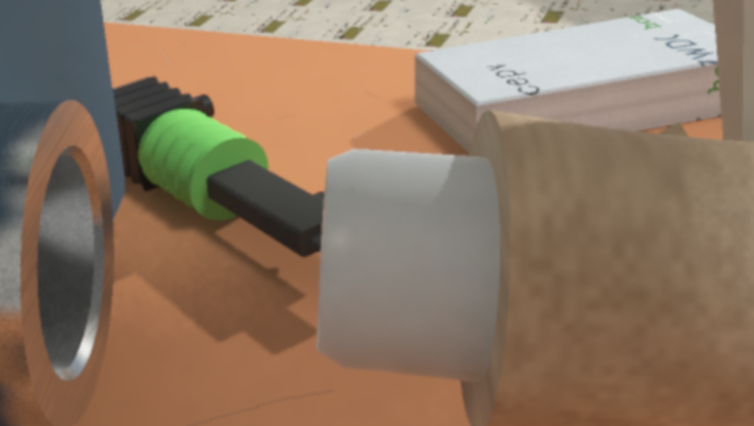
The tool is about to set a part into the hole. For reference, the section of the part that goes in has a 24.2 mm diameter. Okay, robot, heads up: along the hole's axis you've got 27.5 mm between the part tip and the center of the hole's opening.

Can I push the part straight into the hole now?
No. Tilt the part's rear end 3.9 degrees up in the image and 4.5 degrees closer to the camera, pivoting on its tip. Move the part 1.2 mm down in the image and 5.1 mm closer to the camera. Then push it straight in.
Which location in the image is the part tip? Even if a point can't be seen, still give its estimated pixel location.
(322, 254)
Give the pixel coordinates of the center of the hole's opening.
(74, 260)
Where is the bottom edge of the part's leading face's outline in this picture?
(317, 351)
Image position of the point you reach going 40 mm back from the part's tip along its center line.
(714, 288)
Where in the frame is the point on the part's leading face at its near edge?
(324, 254)
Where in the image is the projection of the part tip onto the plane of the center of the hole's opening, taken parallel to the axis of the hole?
(86, 250)
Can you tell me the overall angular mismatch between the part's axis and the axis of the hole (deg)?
5.9 degrees
